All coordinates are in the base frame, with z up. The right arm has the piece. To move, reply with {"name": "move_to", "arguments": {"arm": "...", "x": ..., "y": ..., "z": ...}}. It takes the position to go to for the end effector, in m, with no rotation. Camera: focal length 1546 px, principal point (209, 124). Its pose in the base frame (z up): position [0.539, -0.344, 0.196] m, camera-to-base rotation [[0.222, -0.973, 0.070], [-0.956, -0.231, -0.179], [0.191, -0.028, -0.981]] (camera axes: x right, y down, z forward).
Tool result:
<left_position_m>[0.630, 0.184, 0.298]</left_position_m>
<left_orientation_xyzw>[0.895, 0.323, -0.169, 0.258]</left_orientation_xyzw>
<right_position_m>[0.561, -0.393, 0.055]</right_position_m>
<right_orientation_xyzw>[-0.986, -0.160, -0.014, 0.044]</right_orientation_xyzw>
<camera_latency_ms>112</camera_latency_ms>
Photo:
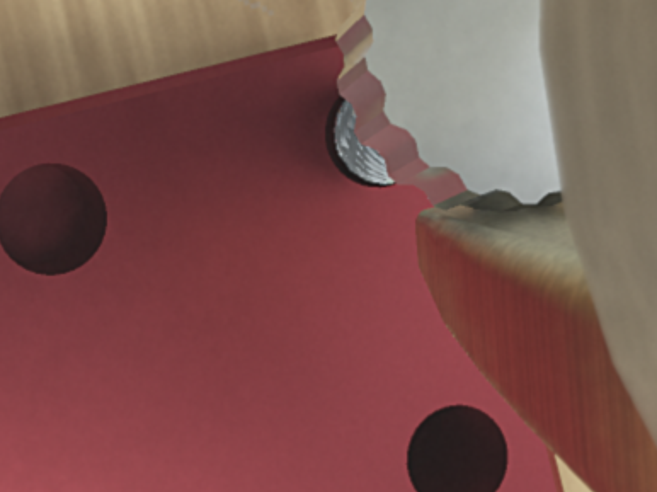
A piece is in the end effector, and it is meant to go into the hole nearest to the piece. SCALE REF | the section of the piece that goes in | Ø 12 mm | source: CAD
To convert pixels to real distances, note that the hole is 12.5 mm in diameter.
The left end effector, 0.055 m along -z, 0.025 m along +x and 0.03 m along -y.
{"name": "move_to", "arguments": {"arm": "left", "x": 0.655, "y": 0.154, "z": 0.243}}
